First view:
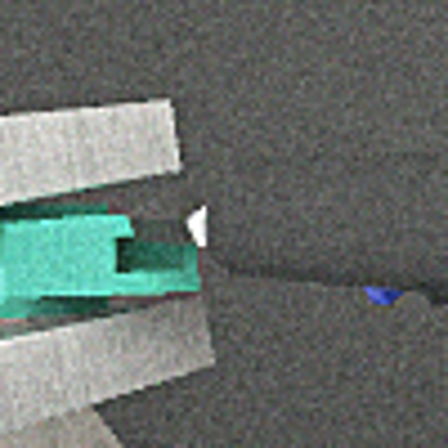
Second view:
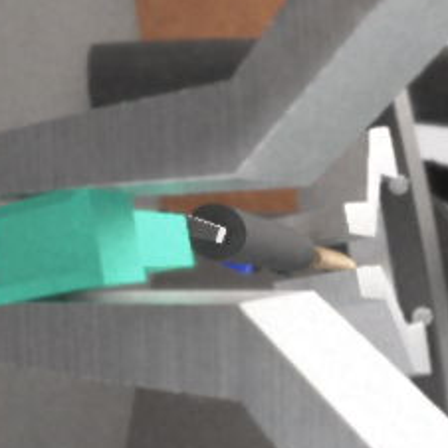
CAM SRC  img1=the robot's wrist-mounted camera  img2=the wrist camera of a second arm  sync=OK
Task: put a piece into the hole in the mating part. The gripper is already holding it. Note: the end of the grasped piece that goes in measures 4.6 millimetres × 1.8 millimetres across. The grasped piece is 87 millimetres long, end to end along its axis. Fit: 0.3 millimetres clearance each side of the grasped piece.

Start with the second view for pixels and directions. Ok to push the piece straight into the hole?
Not yet. Swing the piece's rear end 3° up in the image, pivoting on its tip. Turn it 30° clockwise, as seen from its rear end. Shift the piece 3.0 mm down in the image and 0.6 mm away from the camera. Then guide it straight in.

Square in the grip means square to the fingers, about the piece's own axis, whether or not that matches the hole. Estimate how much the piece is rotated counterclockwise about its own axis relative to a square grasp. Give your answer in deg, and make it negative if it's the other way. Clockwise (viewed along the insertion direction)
+30
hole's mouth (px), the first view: (147, 253)
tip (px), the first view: (151, 211)
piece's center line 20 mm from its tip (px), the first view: (309, 217)
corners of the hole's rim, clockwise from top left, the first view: (114, 236), (179, 235), (180, 270), (115, 272)
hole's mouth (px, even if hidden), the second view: (154, 247)
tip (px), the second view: (171, 221)
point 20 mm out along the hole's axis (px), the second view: (215, 248)
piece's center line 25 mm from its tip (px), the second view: (241, 238)
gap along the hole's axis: 3.1 mm
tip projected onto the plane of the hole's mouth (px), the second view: (160, 220)
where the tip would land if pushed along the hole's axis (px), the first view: (130, 213)
